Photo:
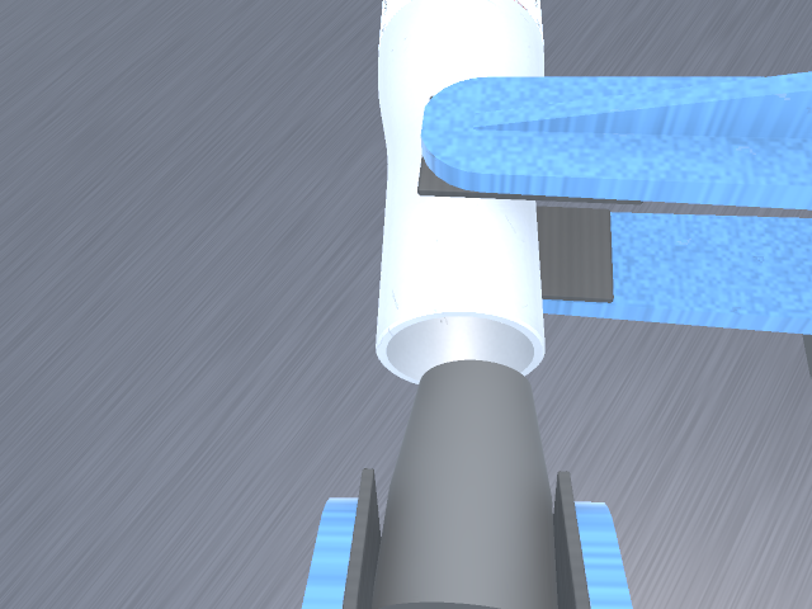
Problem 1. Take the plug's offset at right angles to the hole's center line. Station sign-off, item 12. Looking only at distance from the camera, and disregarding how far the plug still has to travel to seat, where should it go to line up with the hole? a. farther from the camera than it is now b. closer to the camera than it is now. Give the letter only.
b
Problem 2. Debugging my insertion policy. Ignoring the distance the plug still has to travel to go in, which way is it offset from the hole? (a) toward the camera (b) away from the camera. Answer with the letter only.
b
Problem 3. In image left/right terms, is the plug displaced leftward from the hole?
No
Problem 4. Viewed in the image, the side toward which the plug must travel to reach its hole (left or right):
Left
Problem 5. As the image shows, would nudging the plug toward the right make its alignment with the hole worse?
Yes
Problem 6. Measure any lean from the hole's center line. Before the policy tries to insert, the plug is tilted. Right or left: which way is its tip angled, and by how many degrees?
Right, 3.0 degrees
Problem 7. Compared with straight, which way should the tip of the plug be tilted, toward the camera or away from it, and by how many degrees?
Toward the camera, 2.9°
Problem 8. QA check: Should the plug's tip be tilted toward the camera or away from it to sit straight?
The tip should be tilted 2.9° toward the camera.
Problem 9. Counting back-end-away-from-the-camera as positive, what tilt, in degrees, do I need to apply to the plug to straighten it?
2.9 degrees
